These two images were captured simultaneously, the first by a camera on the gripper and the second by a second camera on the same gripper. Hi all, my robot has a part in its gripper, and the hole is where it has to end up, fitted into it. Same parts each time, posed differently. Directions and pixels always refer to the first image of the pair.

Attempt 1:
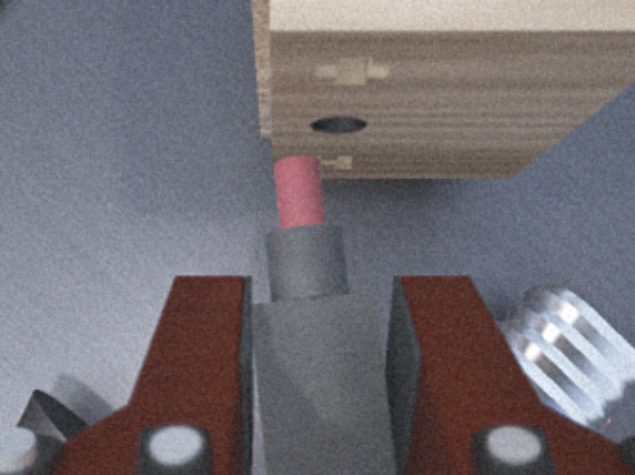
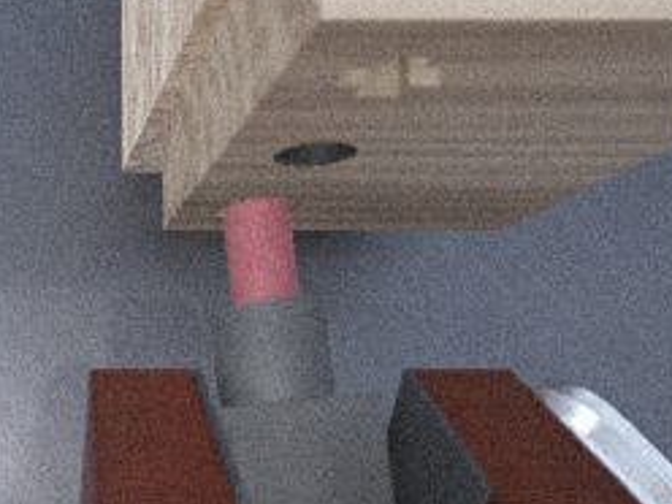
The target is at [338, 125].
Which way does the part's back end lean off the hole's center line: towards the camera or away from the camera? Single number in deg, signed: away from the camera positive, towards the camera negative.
-4
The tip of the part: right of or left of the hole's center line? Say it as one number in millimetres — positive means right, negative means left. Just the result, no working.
-5.8
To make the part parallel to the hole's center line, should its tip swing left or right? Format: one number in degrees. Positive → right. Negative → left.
+6
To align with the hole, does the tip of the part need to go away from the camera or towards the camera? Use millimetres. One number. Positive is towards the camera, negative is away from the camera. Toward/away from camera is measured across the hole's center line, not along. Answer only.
-0.6
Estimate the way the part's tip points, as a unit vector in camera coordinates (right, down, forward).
[-0.10, -0.99, 0.03]

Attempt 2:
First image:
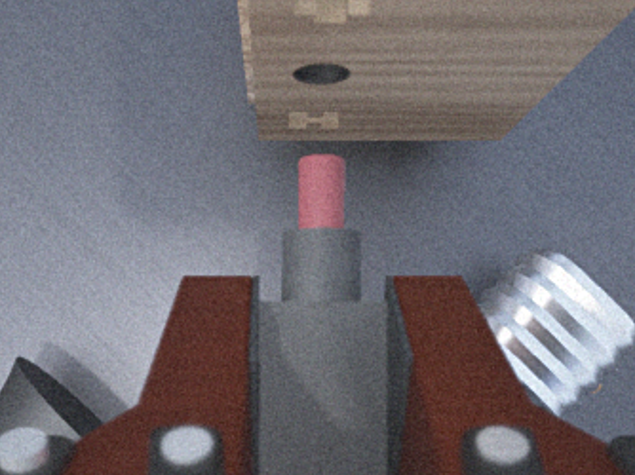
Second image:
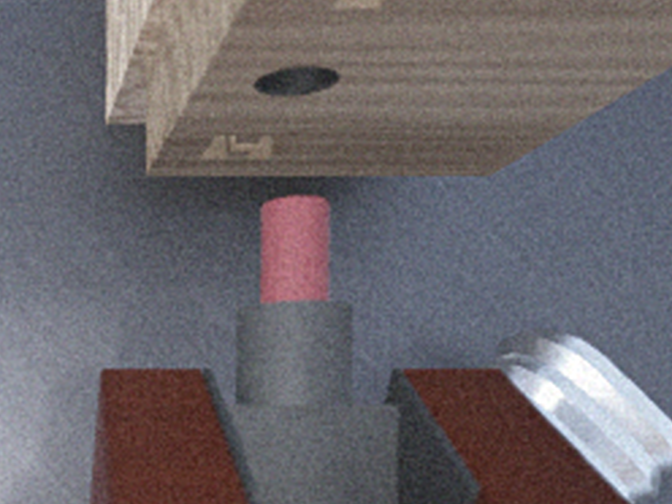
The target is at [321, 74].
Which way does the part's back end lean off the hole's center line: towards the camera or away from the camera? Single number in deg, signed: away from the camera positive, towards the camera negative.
0
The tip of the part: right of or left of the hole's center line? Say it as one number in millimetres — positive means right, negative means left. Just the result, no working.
0.0
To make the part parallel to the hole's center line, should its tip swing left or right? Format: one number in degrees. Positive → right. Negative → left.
0
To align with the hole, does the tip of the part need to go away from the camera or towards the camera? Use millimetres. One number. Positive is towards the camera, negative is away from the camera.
0.0
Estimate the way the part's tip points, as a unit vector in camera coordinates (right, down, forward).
[0.00, -1.00, -0.03]

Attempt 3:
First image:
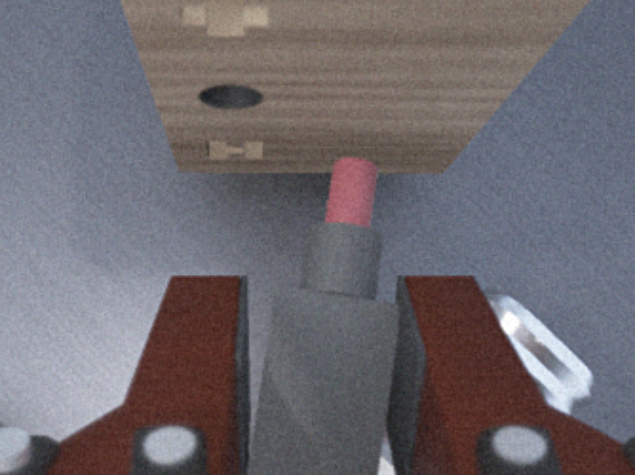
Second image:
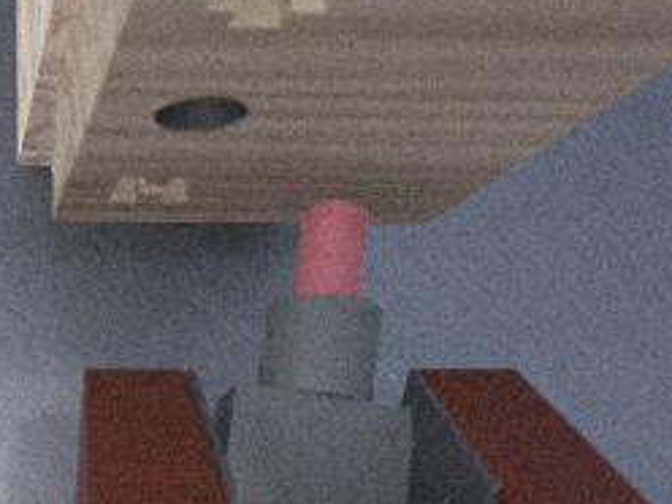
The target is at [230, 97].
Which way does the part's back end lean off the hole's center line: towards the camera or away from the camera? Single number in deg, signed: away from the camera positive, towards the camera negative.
-5
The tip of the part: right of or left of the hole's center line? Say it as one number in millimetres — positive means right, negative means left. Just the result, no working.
+16.2
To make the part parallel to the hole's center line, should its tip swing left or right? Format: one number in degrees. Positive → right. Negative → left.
-9
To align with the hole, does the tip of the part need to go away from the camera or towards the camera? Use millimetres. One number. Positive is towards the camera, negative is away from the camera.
+16.4
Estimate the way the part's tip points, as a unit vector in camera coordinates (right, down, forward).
[0.15, -0.98, 0.10]
